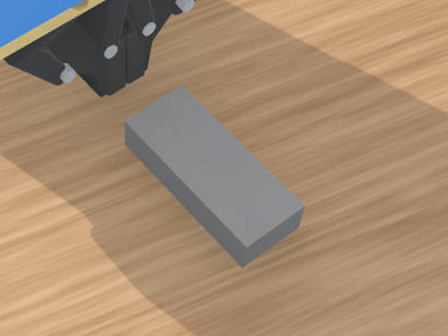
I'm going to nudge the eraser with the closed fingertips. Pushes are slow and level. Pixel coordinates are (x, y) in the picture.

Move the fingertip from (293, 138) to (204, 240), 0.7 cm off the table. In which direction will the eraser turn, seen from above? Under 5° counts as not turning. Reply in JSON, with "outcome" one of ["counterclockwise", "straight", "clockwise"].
{"outcome": "clockwise"}
